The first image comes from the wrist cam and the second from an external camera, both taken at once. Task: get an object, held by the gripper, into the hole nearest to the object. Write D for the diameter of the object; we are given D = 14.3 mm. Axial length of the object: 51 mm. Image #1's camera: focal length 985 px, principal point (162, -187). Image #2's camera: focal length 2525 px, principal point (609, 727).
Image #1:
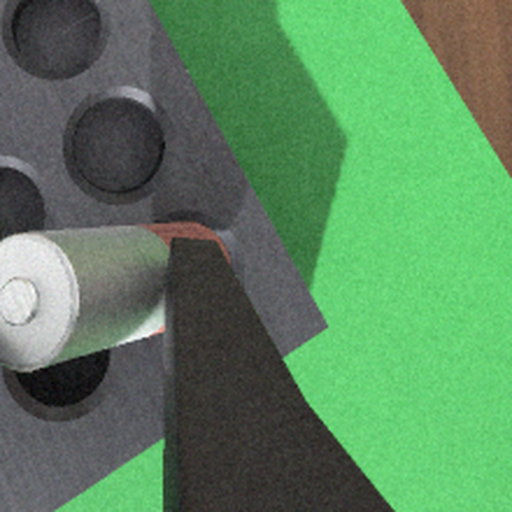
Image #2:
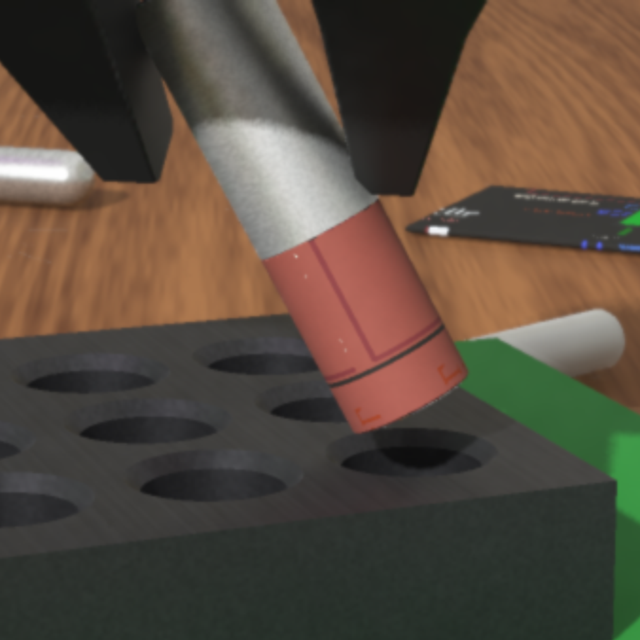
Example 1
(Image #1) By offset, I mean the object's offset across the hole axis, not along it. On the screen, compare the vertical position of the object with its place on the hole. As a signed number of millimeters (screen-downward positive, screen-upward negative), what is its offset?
-1 mm
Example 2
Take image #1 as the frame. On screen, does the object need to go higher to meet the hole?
No
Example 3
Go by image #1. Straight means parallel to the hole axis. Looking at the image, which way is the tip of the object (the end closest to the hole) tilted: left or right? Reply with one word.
right
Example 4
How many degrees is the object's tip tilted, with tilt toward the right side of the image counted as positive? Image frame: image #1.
28°
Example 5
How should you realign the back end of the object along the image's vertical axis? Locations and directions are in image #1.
Tilt it down
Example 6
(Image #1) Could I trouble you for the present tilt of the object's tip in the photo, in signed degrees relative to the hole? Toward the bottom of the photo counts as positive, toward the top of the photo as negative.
+2°
